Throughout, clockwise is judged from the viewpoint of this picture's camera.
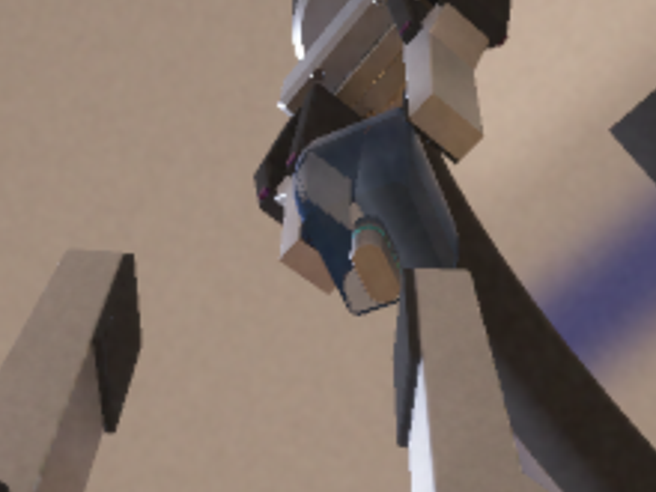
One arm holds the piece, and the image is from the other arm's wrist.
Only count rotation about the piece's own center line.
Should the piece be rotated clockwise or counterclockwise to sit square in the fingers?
Counterclockwise

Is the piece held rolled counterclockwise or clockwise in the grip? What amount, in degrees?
Clockwise, 26.5°
